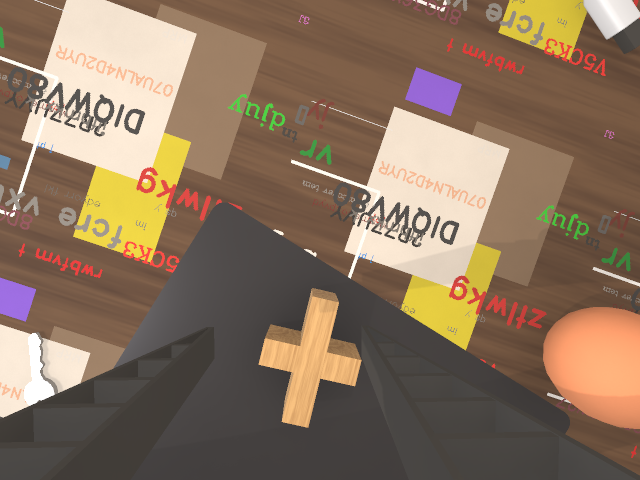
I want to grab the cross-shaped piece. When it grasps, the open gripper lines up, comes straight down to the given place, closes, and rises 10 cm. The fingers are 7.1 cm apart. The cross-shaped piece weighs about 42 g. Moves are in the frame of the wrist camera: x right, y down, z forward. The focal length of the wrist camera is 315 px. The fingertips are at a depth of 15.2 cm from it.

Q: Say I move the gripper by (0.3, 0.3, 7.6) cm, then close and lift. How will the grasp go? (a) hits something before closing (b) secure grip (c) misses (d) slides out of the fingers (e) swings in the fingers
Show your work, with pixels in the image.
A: Open fingertips: (253, 312) and (351, 311)
Their height above the table: 0.5 cm
Way in: clear.
The fingers overlap it by 2.5 cm from their tips.
Width at the pads: 1.7 cm
Once gripped, the pads press on it head-on.
Weight: about 42 g
Center of mass: (310, 353), 2.7 cm horizontally from the middle of where it's gripped
The pads can hold that.
Answer: b
